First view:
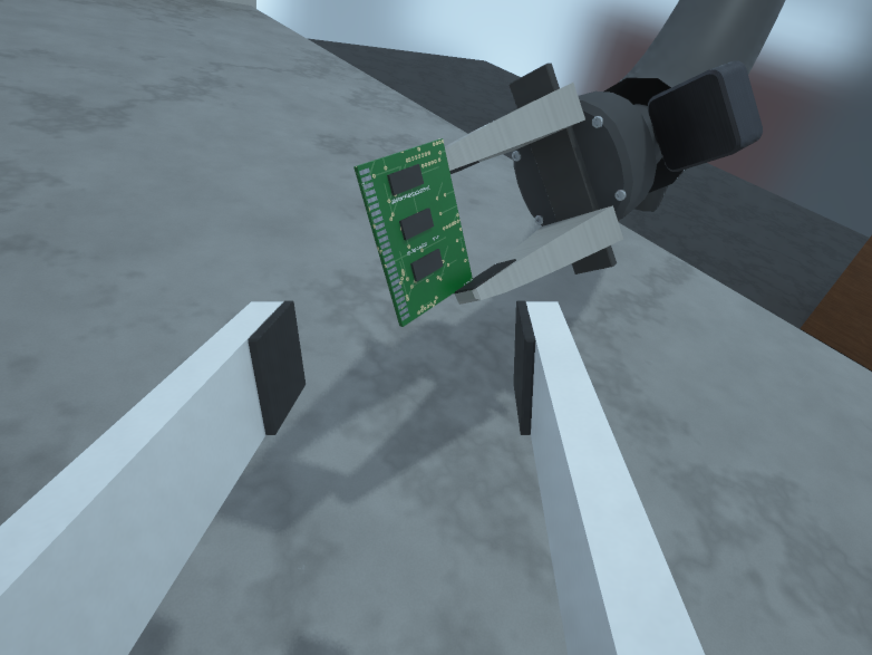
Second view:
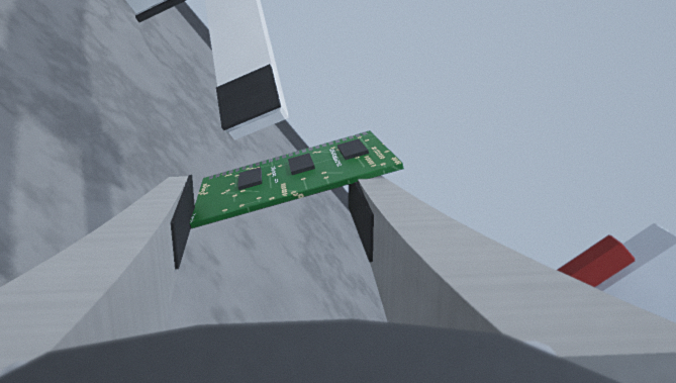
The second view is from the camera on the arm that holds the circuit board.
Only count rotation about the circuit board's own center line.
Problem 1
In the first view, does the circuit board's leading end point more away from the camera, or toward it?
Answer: toward
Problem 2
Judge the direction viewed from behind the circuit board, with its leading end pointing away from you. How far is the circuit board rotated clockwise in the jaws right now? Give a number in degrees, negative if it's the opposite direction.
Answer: -14
